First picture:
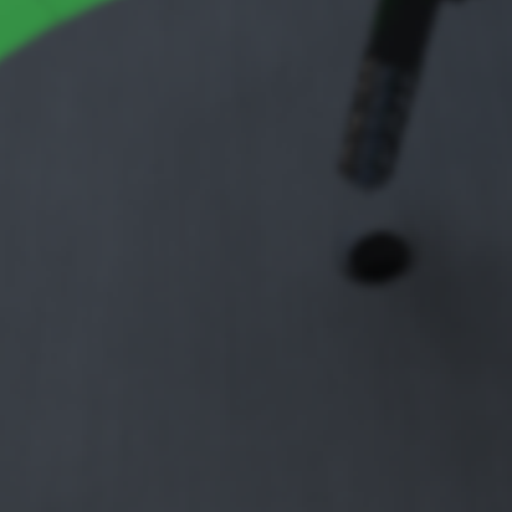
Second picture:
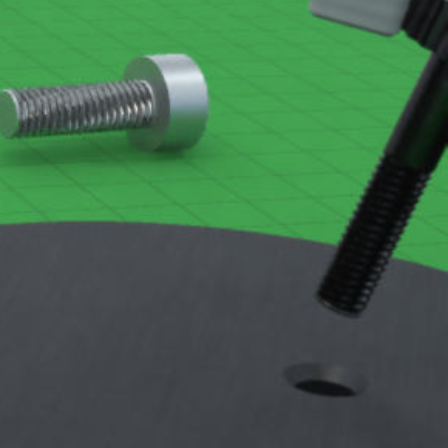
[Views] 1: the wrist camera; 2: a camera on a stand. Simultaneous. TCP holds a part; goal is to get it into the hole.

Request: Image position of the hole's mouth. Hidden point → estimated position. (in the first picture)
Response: (376, 248)

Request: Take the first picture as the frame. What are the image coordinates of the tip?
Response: (364, 170)

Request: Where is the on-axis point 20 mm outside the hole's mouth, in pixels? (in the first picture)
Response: (339, 99)

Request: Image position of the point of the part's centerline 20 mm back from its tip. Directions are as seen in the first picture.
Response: (407, 6)

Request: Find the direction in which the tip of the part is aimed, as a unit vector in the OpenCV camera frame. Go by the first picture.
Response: [-0.16, 0.69, 0.71]

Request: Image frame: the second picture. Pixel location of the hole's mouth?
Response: (325, 379)

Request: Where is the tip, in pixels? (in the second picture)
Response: (337, 304)

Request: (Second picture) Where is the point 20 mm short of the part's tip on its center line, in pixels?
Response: (432, 113)

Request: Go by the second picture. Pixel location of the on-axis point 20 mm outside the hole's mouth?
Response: (349, 168)

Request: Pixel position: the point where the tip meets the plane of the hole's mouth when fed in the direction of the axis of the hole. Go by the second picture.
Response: (330, 363)

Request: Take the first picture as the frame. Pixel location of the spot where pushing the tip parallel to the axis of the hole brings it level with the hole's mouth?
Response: (374, 210)

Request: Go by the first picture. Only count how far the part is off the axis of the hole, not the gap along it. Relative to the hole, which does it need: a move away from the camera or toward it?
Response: toward

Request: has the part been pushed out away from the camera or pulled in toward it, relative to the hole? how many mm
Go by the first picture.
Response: pushed out away from the camera, 4.1 mm

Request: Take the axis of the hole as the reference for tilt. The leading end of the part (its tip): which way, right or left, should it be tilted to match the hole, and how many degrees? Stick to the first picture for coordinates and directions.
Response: Right, 18°

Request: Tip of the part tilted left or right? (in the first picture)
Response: Left

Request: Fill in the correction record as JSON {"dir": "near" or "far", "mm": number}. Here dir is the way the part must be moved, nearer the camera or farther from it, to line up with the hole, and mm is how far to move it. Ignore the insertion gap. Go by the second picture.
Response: {"dir": "near", "mm": 4.1}

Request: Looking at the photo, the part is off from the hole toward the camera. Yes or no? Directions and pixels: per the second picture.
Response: No

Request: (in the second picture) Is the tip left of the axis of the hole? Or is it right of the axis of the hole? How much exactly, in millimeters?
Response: right, 0.3 mm
